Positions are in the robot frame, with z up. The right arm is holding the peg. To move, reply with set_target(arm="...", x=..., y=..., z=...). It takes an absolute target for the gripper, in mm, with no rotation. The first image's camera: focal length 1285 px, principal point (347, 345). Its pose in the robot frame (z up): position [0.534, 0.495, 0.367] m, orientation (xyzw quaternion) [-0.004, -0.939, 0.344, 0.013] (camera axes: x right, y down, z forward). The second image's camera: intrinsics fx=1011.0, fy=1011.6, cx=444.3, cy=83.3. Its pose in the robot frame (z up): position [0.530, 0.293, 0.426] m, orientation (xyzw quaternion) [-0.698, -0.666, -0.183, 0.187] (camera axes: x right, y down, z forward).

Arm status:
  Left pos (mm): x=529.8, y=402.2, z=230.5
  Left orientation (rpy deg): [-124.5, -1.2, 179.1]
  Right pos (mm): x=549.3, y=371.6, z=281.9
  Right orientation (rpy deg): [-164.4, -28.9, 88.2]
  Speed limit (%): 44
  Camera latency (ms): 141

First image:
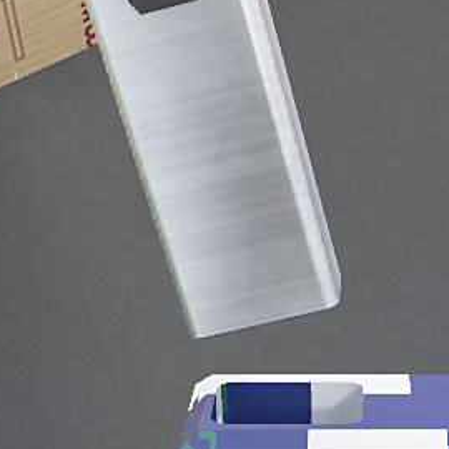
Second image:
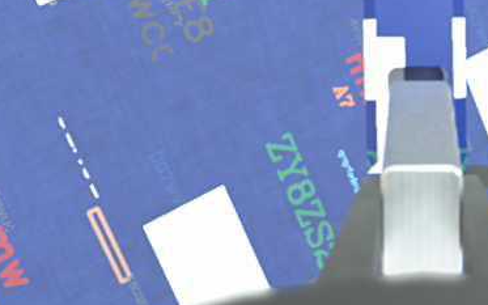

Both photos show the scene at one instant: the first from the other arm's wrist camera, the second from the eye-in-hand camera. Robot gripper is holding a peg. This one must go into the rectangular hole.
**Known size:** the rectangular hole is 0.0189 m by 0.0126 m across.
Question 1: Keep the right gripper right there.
set_target(arm="right", x=549.3, y=371.6, z=281.9)

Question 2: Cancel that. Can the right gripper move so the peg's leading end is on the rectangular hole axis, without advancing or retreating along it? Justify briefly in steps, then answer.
Now at x=549.3, y=371.6, z=281.9
Move by x=-2.3, y=0.0, z=0.0
x: 549.3 - 2.3 = 547.0
y: 371.6 + 0.0 = 371.6
z: 281.9 + 0.0 = 281.9
Answer: set_target(arm="right", x=547.0, y=371.6, z=281.9)
